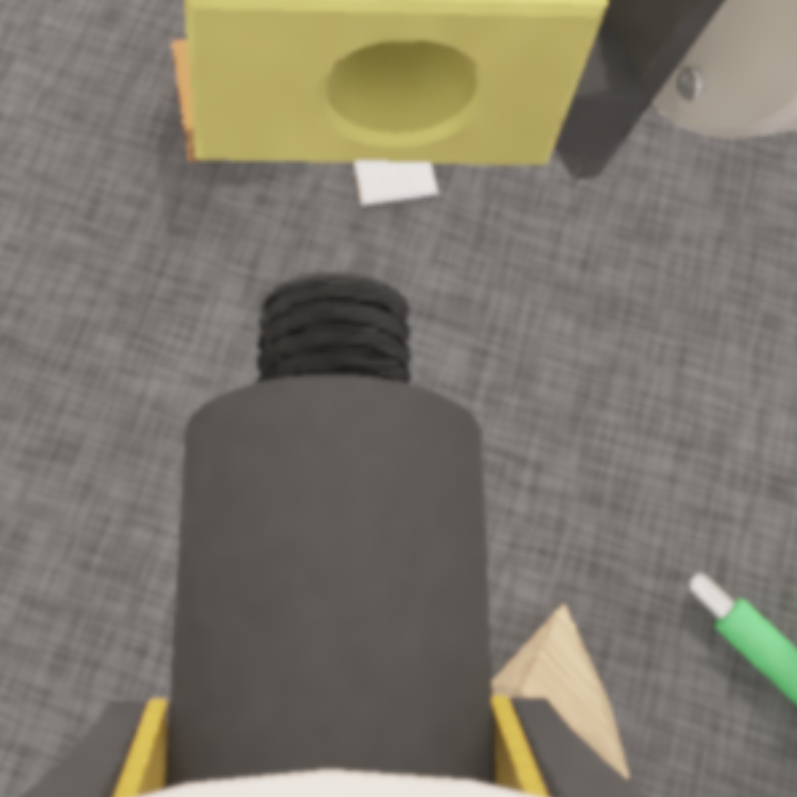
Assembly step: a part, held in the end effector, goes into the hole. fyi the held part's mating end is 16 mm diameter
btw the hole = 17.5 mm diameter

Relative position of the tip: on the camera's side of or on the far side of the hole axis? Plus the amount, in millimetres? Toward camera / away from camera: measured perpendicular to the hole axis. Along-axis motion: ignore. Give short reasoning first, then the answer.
Tip at (334, 306), hole at (401, 96)
Gap along the axis ≈ 27.7 mm
Pushed straight in, it lands at (329, 95)
Its miss has a component of 4.7 px towards the camera
Scale that way ≈ 5.39 px/mm
Offset = 4.7 / 5.39 = 0.9 mm
So: Camera's side, 0.9 mm
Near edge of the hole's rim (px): (401, 46)
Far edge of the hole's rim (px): (401, 141)
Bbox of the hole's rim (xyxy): [326, 46, 477, 140]
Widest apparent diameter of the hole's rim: 152 px
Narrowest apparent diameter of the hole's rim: 94 px
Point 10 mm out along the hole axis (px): (405, 168)
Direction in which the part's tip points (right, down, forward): [0.02, -0.87, 0.49]
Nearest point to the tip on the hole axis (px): (413, 307)
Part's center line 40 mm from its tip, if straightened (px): (342, 702)
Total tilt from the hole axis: 2°
